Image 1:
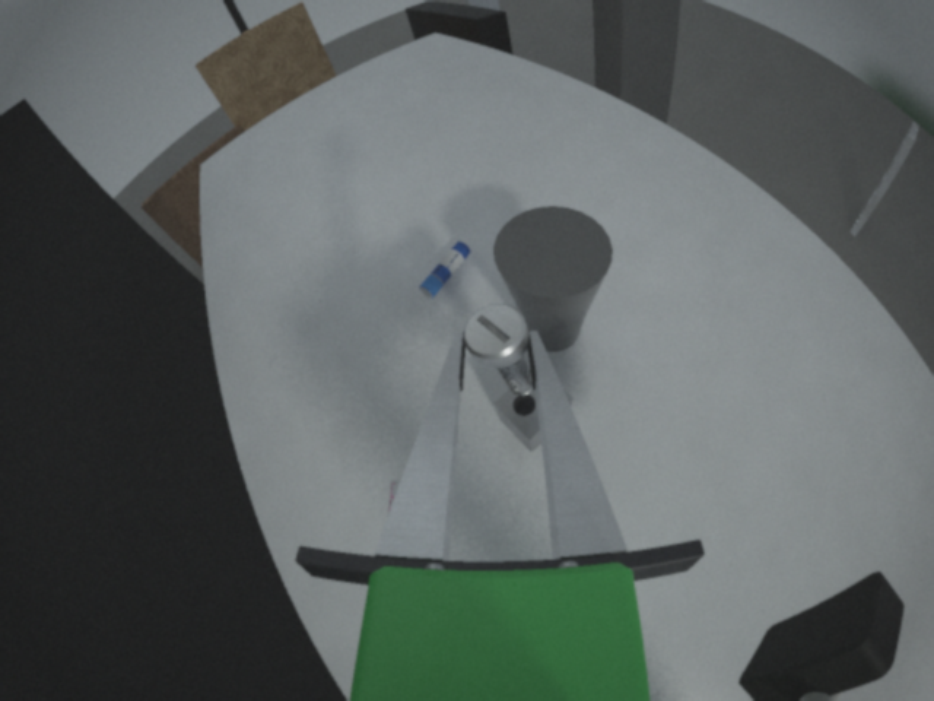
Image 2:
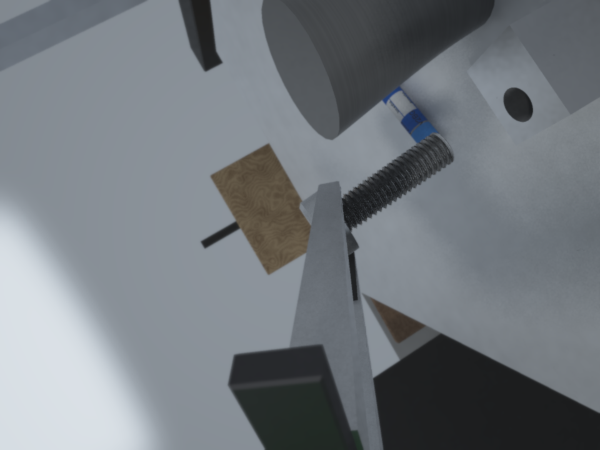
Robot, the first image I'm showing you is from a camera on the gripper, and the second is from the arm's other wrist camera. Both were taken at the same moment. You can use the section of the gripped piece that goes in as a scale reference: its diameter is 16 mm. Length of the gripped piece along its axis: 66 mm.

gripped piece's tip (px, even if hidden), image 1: (521, 384)
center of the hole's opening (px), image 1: (524, 404)
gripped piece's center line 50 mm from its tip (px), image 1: (501, 344)
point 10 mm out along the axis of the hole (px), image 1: (523, 400)
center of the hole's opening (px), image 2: (517, 104)
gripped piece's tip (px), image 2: (443, 146)
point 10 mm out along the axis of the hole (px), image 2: (499, 115)
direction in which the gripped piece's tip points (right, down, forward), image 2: [0.82, -0.57, 0.00]
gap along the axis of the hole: 40 mm
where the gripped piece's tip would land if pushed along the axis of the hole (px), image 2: (516, 103)
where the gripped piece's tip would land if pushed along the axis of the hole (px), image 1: (524, 403)
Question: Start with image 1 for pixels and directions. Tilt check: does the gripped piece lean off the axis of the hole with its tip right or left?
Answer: right
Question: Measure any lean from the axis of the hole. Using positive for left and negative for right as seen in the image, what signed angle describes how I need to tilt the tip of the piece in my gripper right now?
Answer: 7°
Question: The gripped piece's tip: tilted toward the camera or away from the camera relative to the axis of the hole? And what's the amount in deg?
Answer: toward, 5°
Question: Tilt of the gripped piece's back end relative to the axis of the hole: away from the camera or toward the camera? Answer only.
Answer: away
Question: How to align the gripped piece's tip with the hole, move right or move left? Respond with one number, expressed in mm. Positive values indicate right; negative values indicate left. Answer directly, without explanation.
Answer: -1
